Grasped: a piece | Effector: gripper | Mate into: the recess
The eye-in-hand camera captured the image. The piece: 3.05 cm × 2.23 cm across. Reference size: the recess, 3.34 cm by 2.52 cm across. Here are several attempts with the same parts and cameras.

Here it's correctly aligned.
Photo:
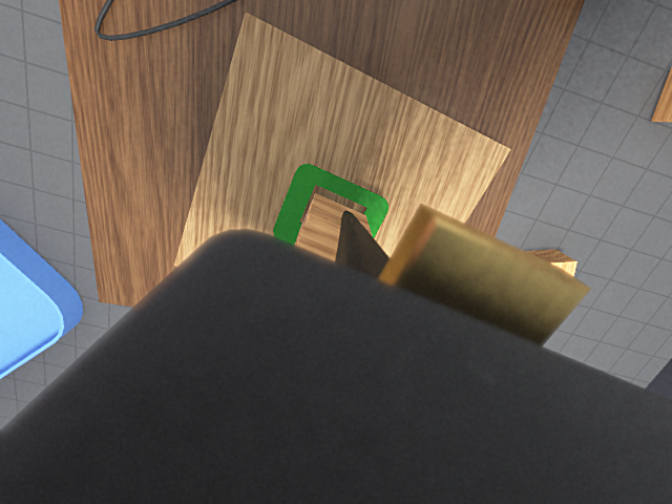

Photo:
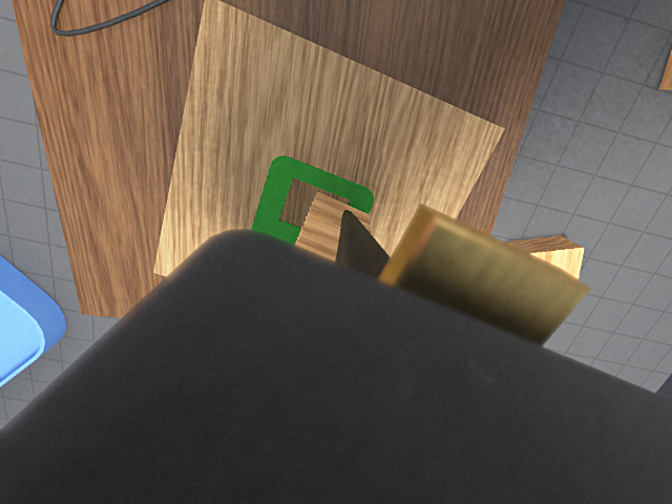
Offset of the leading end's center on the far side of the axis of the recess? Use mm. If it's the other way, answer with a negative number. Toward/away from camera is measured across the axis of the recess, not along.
+3.8

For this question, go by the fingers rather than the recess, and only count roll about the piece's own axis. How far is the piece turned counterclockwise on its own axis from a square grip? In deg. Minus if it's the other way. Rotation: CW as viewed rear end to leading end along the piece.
0
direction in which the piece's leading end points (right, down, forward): [0.04, -0.41, 0.91]

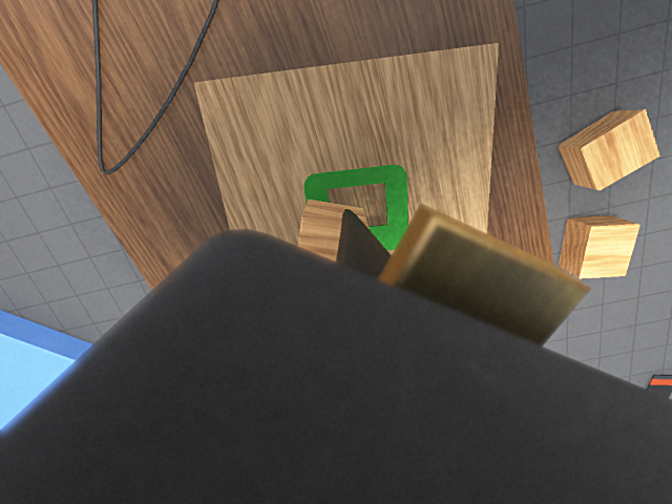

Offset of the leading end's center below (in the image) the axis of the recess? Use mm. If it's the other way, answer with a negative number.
+6.0

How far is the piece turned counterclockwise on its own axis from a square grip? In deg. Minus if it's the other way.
+15
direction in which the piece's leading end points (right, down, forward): [0.00, -0.38, 0.92]
